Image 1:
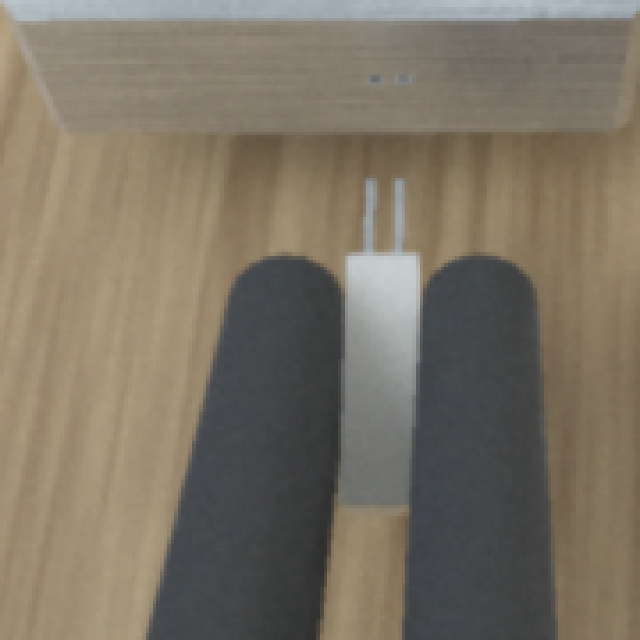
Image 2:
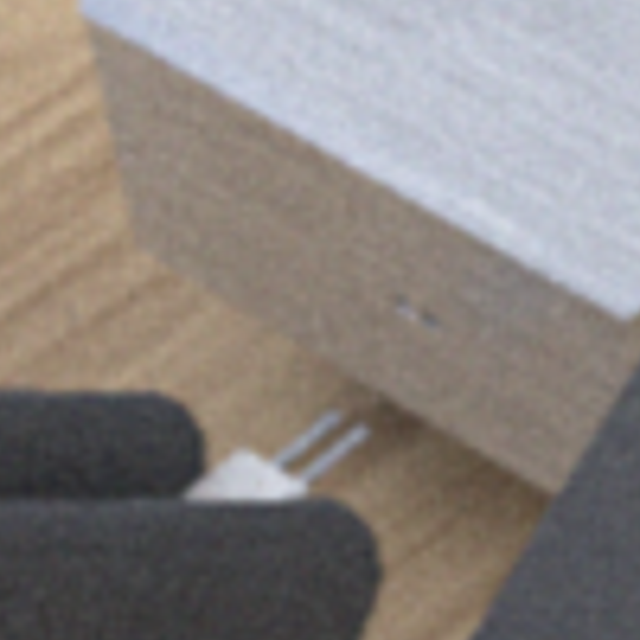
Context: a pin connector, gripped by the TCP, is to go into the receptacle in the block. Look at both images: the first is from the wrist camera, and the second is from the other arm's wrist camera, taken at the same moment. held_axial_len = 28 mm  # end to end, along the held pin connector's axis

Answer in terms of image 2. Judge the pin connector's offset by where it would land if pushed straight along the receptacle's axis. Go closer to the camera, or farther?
Closer.
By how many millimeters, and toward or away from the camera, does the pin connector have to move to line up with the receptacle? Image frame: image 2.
5.1 mm toward the camera.
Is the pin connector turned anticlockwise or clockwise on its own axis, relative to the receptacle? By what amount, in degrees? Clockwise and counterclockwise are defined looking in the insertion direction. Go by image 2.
Can't tell exactly from this view: probably between 8.0 degrees clockwise and 25.0 degrees anticlockwise. A closer look or another angle would help.
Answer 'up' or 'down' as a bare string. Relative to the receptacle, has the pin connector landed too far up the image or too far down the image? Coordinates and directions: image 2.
down
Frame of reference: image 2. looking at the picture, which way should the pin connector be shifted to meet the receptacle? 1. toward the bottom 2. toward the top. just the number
2
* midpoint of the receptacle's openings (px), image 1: (390, 79)
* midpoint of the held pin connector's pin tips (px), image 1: (385, 181)
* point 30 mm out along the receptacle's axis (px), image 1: (381, 428)
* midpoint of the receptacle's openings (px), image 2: (416, 312)
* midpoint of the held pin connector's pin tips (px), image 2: (351, 424)
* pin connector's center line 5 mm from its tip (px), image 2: (301, 465)
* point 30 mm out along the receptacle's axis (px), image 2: (103, 568)
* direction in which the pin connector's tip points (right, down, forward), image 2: [0.57, -0.58, 0.58]
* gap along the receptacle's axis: 7.1 mm
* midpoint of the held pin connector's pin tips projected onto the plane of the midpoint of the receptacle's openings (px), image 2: (420, 367)
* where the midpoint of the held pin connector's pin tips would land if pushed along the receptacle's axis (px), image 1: (387, 107)
